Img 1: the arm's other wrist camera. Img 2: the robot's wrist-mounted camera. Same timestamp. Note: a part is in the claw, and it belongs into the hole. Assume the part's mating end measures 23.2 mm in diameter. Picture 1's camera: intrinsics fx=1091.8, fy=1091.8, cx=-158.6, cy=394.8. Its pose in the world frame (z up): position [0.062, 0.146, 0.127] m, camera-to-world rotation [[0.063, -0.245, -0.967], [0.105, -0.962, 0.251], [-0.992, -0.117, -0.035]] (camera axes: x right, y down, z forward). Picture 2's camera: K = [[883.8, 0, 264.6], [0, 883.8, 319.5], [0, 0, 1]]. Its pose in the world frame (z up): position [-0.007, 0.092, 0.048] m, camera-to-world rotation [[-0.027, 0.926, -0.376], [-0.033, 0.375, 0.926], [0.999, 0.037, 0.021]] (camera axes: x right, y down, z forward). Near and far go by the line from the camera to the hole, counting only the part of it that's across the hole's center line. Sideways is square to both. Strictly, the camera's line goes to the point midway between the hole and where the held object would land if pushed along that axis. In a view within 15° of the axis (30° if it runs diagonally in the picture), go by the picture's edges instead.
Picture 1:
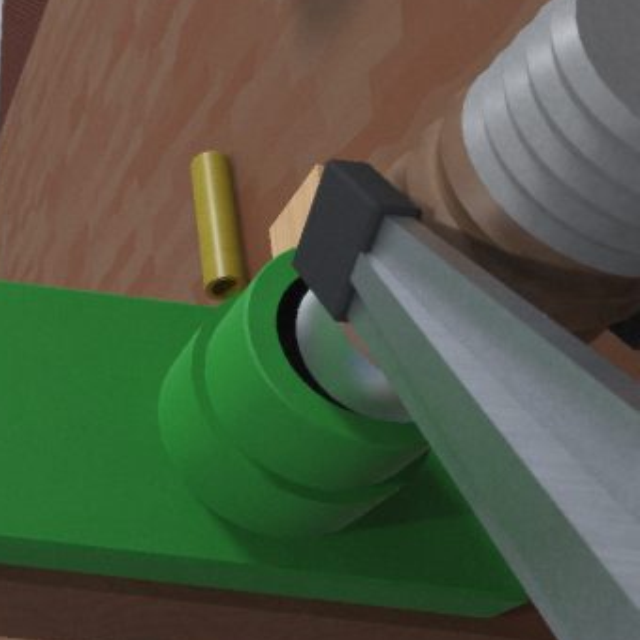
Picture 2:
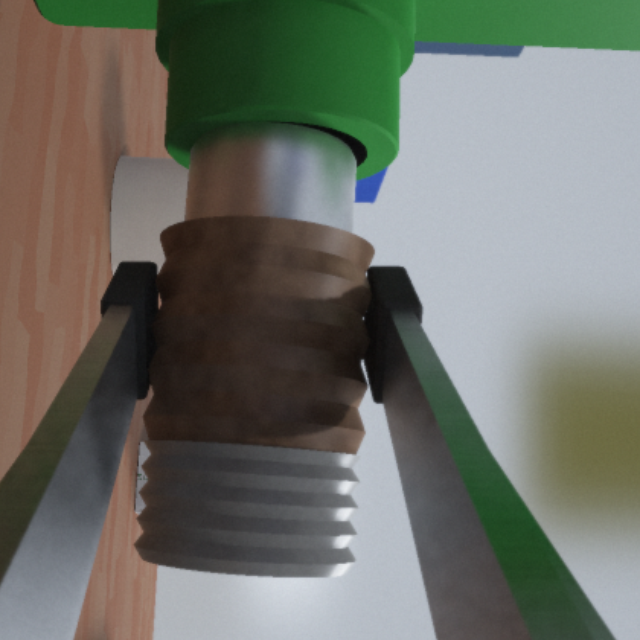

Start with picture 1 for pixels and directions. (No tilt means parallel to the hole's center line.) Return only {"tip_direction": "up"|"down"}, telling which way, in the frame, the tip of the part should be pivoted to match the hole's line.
{"tip_direction": "down"}

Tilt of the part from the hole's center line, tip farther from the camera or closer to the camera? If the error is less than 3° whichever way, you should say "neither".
neither
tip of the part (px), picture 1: (374, 348)
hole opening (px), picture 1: (362, 339)
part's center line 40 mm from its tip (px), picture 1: (589, 165)
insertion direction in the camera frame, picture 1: [-0.09, 0.46, 0.89]
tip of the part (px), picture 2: (273, 153)
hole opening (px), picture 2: (281, 153)
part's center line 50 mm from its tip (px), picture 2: (247, 519)
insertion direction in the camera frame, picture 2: [0.03, -0.99, 0.16]
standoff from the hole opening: 0.0006 m
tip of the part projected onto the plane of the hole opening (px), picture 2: (274, 149)
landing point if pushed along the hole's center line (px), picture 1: (372, 350)

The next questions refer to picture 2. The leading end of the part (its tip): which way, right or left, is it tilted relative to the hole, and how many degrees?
Right, 2.1°

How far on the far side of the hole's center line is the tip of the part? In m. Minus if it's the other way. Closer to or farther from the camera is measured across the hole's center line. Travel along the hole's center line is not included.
-0.0017
